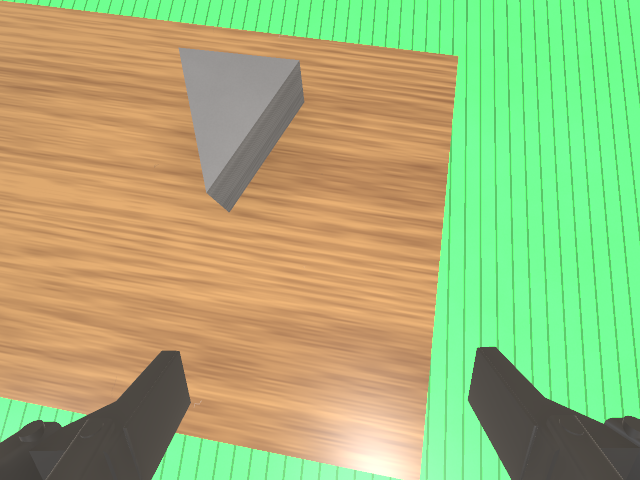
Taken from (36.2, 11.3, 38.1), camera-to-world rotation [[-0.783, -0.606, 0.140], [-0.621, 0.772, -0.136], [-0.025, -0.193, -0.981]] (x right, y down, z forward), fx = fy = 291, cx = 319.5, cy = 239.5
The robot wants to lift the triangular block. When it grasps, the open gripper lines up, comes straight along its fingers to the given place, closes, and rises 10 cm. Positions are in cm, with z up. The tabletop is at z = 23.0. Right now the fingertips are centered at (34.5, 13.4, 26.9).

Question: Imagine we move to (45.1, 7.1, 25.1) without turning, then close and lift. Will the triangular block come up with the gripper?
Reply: Yes

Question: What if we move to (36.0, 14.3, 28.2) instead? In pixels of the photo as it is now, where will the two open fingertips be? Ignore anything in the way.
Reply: (116, 378) and (436, 375)

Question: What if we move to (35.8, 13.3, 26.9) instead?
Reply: (162, 352) and (443, 348)

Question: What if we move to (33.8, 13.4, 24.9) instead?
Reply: (220, 375) and (463, 373)

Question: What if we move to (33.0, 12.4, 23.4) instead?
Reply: (258, 360) and (474, 358)
